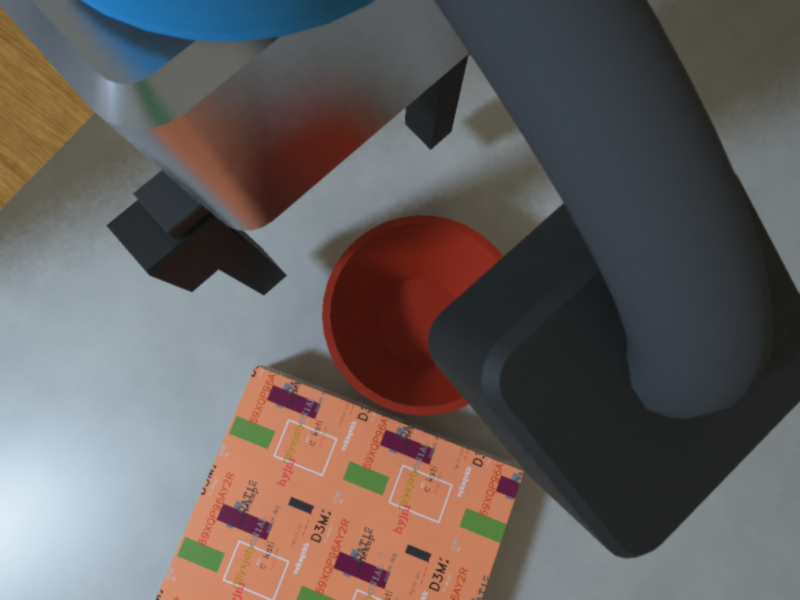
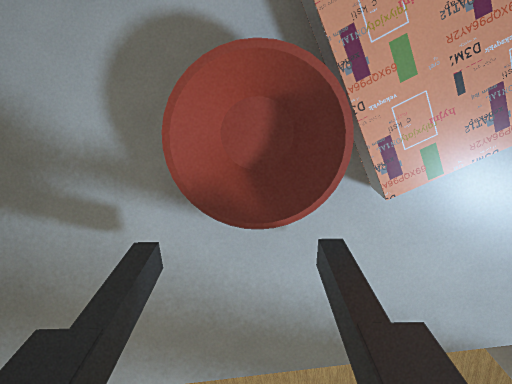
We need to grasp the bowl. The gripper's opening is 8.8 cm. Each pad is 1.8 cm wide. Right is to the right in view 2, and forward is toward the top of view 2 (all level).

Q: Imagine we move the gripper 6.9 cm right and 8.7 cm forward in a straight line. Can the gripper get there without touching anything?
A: No
